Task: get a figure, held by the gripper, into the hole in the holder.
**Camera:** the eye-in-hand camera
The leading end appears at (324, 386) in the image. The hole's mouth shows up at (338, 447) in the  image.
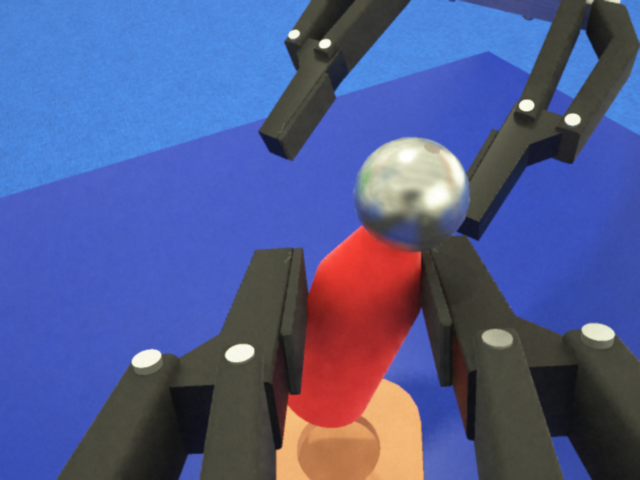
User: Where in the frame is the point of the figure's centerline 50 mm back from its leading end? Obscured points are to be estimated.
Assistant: (383, 255)
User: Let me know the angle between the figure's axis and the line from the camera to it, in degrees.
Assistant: 36°
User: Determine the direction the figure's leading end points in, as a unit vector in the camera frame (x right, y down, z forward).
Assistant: [-0.25, 0.72, 0.65]
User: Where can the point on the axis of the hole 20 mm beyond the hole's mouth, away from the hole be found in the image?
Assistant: (332, 410)
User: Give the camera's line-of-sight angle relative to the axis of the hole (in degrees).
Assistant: 29°
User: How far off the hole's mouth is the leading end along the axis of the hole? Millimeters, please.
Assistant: 29.7 mm
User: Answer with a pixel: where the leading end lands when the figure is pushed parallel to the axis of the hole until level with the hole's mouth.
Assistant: (333, 443)
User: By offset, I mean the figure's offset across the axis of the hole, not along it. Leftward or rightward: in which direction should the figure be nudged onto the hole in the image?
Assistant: Rightward
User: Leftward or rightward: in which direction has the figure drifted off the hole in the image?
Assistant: Leftward
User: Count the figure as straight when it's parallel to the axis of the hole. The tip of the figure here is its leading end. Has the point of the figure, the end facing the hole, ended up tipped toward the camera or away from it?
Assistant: Away from it
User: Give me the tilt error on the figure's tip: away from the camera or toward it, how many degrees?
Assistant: Away from the camera, 3°
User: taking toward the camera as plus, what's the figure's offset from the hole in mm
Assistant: -1.5 mm
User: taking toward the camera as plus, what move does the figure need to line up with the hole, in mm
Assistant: +1.5 mm
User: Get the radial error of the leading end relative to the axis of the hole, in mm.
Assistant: 1.9 mm
